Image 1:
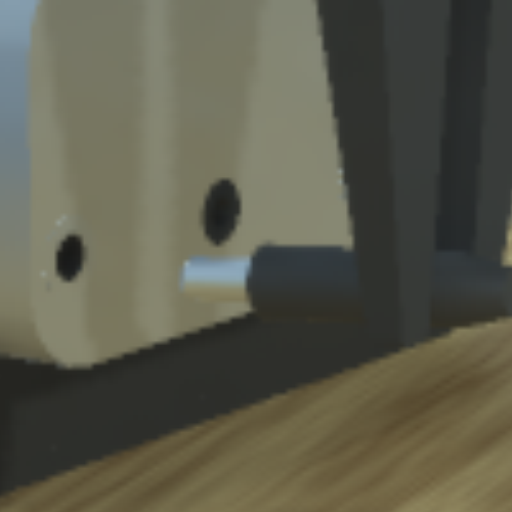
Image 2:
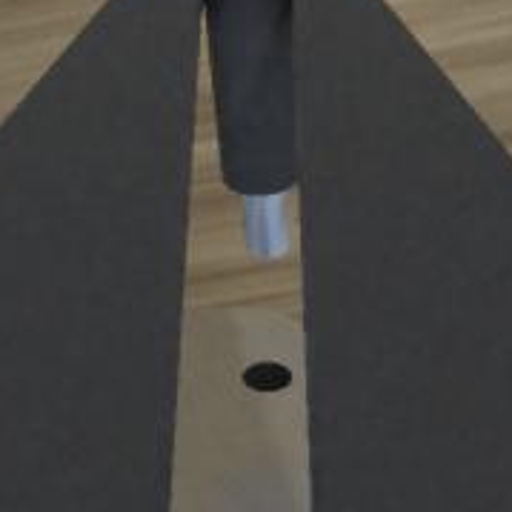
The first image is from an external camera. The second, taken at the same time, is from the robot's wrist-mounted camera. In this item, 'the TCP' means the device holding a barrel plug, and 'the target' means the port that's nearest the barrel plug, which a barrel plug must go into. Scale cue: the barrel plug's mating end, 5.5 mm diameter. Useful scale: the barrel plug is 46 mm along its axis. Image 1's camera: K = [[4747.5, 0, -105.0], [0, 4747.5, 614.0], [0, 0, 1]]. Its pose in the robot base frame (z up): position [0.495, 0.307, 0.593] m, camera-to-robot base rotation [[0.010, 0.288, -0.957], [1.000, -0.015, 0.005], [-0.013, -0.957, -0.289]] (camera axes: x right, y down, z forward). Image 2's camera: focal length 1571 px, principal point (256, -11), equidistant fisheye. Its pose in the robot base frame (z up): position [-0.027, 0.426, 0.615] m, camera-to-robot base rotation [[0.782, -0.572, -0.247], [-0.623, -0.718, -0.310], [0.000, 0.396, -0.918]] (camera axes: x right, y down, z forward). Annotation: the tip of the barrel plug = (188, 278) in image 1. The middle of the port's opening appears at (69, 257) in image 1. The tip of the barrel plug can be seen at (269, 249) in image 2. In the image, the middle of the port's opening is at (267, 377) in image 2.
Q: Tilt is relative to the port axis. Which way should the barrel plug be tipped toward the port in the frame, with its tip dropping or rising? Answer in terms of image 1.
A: rising

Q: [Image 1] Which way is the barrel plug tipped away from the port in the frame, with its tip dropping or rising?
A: dropping

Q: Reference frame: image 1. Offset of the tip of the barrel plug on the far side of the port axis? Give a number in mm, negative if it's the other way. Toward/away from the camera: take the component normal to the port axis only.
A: -0.1

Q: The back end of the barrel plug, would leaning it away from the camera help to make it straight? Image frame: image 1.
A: No

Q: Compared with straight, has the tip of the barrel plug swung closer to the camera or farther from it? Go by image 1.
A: closer
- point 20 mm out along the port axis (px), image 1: (198, 277)
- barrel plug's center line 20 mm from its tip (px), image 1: (328, 284)
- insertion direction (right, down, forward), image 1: [-0.79, -0.17, 0.59]
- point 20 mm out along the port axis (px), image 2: (267, 240)
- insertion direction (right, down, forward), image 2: [0.00, 0.92, 0.40]
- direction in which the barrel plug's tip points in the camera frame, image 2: [0.07, 0.88, 0.46]
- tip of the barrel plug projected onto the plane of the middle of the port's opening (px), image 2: (268, 375)
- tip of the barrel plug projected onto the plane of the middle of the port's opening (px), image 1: (69, 260)

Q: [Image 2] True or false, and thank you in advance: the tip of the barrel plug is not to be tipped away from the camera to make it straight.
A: True
